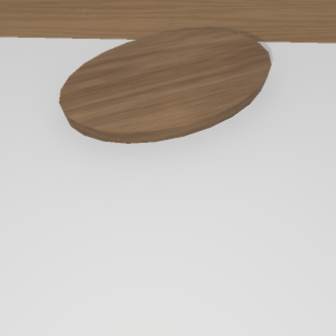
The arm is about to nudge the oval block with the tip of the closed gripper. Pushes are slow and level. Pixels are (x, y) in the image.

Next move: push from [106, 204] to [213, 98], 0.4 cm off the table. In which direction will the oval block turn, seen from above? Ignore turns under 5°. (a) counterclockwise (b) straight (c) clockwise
a
